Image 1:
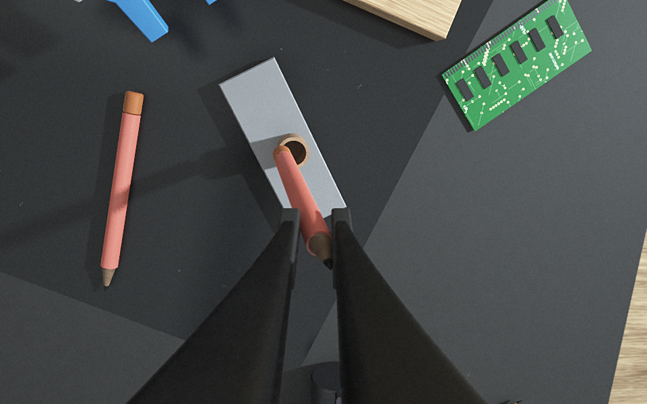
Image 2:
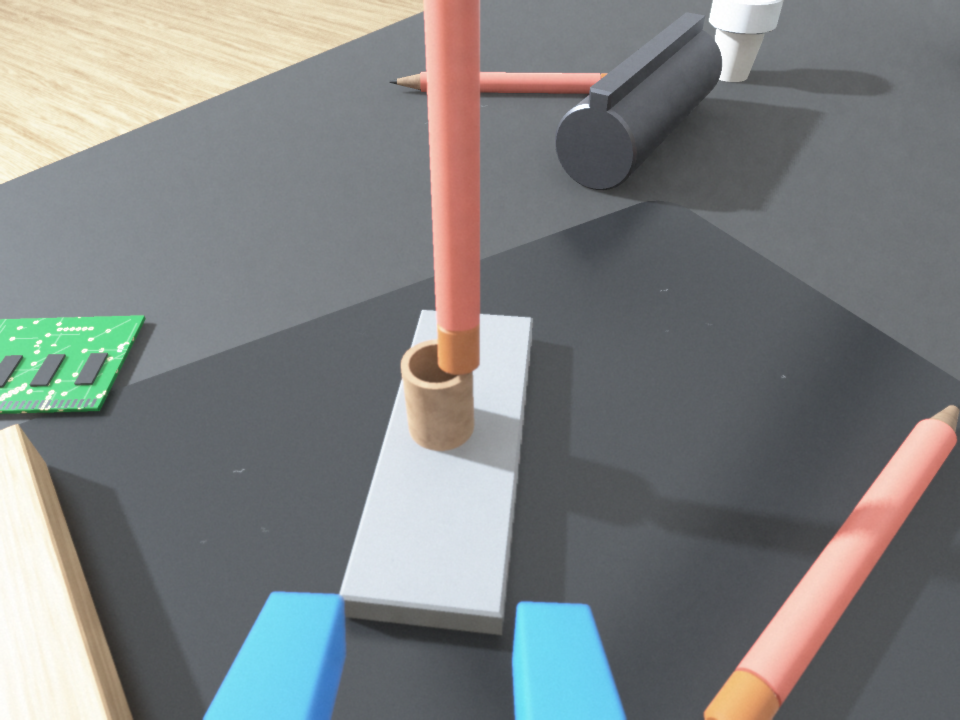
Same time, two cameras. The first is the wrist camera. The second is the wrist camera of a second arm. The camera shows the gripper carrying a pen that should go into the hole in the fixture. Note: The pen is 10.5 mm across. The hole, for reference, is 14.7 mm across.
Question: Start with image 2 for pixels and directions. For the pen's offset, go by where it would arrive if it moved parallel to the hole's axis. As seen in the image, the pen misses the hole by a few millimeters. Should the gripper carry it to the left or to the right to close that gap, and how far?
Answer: To the left, 5.7 mm
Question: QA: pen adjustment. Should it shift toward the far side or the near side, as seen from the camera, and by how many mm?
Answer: Far side, 4.5 mm
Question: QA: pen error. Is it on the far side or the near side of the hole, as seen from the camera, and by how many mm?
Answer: Near side, 4.5 mm
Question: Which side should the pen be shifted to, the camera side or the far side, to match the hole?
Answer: The far side, 4.5 mm.
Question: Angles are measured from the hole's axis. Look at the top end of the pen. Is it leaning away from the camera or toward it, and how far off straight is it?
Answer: Away from the camera, 11 degrees
